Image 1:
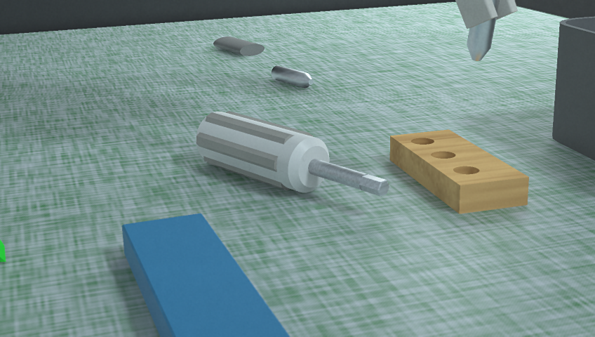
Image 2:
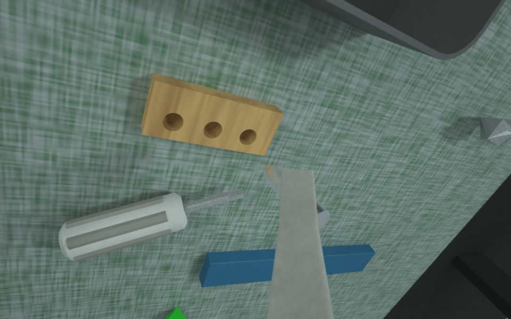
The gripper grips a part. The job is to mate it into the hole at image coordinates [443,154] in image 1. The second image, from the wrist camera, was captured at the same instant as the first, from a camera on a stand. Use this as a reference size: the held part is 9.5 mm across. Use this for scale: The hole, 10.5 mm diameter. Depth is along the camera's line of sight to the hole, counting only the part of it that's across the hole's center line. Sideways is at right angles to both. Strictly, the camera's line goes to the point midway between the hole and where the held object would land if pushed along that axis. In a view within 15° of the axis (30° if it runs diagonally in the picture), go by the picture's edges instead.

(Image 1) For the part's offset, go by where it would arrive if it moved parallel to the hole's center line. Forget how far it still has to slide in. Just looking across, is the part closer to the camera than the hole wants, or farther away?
closer
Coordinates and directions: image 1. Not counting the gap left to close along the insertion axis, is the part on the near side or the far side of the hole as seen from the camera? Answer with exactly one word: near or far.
near
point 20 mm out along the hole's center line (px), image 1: [444, 109]
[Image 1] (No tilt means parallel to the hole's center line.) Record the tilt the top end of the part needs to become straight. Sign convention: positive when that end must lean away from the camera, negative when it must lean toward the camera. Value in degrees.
7°
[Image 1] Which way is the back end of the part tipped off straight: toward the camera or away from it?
The back end is tipped toward the camera.
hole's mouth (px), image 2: [212, 130]
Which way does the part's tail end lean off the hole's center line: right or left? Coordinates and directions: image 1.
right
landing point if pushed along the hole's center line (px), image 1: [472, 163]
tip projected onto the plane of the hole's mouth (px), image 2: [240, 125]
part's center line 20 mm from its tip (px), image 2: [293, 194]
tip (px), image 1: [476, 59]
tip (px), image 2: [268, 168]
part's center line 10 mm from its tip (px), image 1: [480, 35]
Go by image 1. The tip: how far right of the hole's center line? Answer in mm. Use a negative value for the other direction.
12.0
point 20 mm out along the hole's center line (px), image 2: [221, 148]
